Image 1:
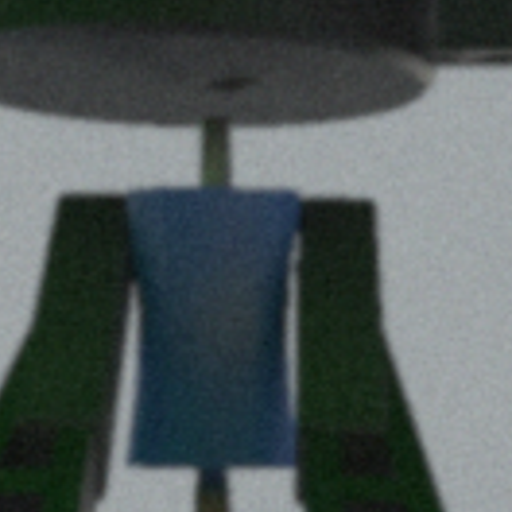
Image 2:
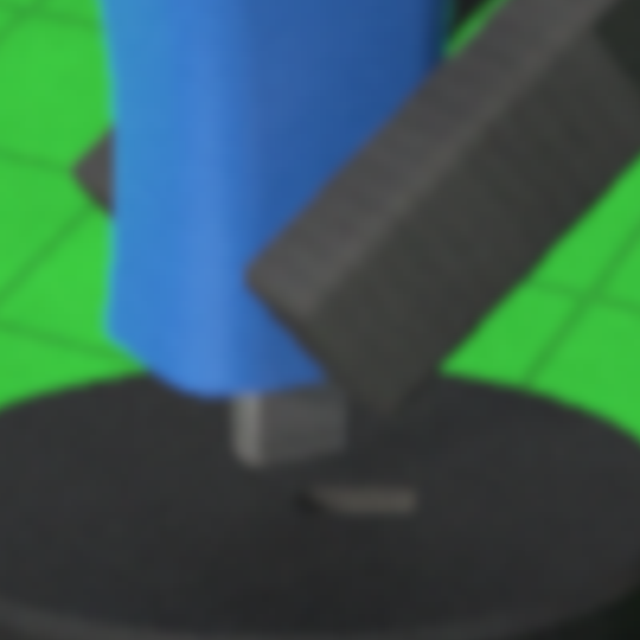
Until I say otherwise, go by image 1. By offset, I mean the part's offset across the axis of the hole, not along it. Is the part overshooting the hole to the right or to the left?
left
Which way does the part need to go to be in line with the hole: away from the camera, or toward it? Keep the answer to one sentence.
It needs to go toward the camera.
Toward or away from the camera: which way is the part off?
Away from the camera
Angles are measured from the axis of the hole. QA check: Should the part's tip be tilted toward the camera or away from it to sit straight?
The tip should be tilted 2° away from the camera.
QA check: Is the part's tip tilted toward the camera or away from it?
The tip is tilted 2° toward the camera.
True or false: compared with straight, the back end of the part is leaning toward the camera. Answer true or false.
false
